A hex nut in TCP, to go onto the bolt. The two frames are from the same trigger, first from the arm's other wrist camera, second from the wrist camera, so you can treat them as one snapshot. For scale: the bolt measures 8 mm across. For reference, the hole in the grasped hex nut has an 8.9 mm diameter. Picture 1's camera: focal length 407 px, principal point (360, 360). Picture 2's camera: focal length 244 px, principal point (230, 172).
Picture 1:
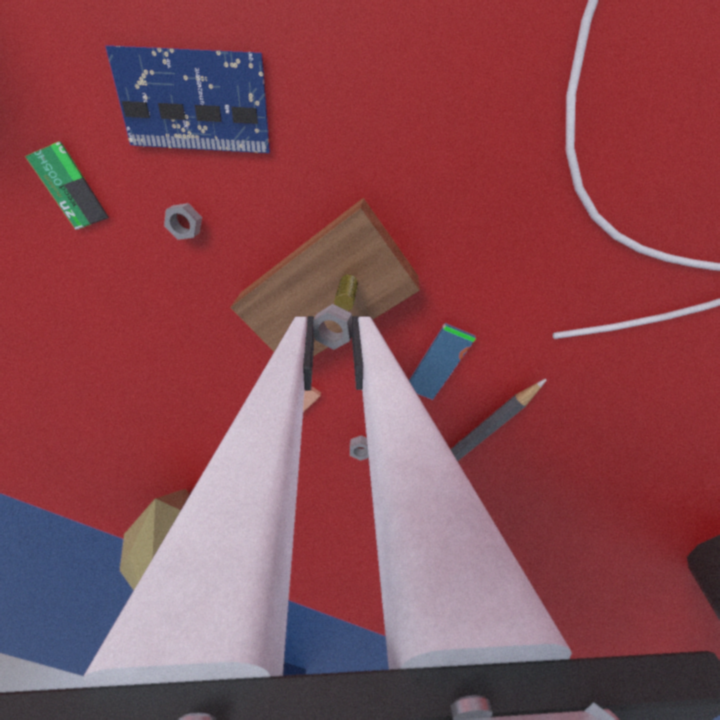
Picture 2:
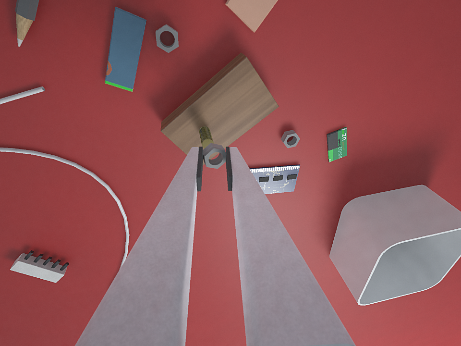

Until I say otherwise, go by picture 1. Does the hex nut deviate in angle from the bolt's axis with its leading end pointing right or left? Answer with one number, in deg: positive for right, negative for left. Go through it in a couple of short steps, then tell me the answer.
Leading end at (336, 322)
10 mm back along its center line: (327, 336)
If it were straight, that would be at (332, 336)
The difference has a component of 4.5 px left
At about 2.93 px/mm, that's 4.5 / 2.93 = 1.5 mm
Its rear end leans asin(1.5 / 10) = 9° that way, so its leading end points right
=> 9
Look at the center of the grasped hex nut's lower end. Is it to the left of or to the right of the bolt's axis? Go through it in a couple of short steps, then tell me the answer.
Leading end at (336, 322), bolt at (343, 303)
Gap along the axis ≈ 13.2 mm
Pushed straight on, it lands at (340, 305)
Its miss has a component of 2.8 px left
Scale that way ≈ 2.59 px/mm
Offset = 2.8 / 2.59 = 1.1 mm
=> left
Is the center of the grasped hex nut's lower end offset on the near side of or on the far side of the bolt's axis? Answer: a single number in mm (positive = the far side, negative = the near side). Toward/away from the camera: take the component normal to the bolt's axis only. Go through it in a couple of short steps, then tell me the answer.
Picture 1: leading end at (336, 322), bolt at (343, 303)
Picture 2: leading end at (212, 153), bolt at (207, 144)
Let g be the gap along the axis, d the offset away from picture 1's camera, and s the offset to the right in picture 1
s ≈ -1.1 mm
In picture 1 it looks 7.2 mm out along the axis: 0.46 g + 0.89 d + 0.01 s = 7.2
In picture 2 it looks 5.9 mm out along the axis: 0.49 g - 0.8 d - 0.35 s = 5.9
Solving: g = 13.3 mm, d = 1.2 mm
=> 1.2
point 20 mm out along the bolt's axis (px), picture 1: (337, 329)
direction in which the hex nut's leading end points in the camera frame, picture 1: [0.23, -0.55, 0.80]
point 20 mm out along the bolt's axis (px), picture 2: (211, 160)
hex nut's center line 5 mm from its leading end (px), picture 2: (215, 157)
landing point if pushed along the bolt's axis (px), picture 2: (209, 142)
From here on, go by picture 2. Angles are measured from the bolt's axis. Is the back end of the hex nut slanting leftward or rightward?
It slants rightward.
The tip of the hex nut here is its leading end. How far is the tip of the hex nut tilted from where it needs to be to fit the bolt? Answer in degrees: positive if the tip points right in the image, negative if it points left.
-9°
